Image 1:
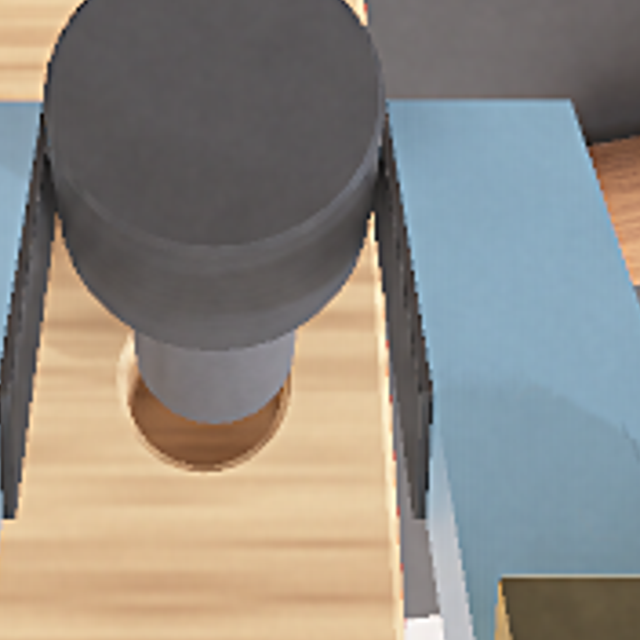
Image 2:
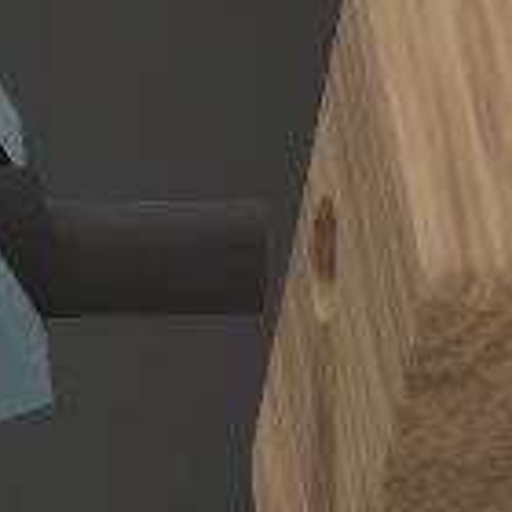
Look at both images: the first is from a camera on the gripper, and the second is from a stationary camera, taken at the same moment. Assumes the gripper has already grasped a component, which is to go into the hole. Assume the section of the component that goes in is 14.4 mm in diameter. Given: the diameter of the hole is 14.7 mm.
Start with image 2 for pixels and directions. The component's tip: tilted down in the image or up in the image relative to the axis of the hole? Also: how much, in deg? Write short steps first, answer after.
Tip at (259, 257)
30 mm back along its center line: (19, 261)
If it were straight, that would be at (20, 252)
The difference has a component of 9.0 px down in the image
At about 7.93 px/mm, that's 9.0 / 7.93 = 1.1 mm
Its back end leans asin(1.1 / 30) = 2° that way, so its tip points up in the image
=> up, 2 deg
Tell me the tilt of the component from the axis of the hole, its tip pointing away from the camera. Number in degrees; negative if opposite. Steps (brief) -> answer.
If it were straight, the component would be seen about 80° from end-on
It's seen about 82° from end-on
Its back end leans 82 - 80 = 2° away from the camera, so its tip points towards the camera
=> -2
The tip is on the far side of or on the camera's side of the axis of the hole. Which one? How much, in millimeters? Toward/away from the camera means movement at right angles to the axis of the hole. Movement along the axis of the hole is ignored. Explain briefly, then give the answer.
Image 2: tip at (259, 257), hole at (324, 258)
Image 1: tip at (214, 339), hole at (204, 378)
Let g be the gap along the axis, d the offset away from image 2's camera, and s the offset downward in image 2
s ≈ 0.0 mm
In image 2 it looks 8.0 mm out along the axis: 0.98 g + 0.19 d = 8.0
In image 1 it looks 1.0 mm across the axis (right is positive): 0.75 d - 0.66 s = 1.0
Solving: g = 7.9 mm, d = 1.3 mm
=> far side, 1.3 mm
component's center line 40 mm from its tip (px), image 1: (214, 117)
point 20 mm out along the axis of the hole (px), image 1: (202, 299)
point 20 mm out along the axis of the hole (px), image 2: (164, 255)
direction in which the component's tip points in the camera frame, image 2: [1.00, -0.02, -0.05]
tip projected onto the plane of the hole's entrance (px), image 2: (322, 258)
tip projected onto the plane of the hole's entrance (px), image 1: (214, 369)
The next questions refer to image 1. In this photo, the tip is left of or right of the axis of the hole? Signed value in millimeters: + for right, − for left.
+1.0
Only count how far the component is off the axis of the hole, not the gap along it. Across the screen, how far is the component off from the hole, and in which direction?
1.0 mm to the right
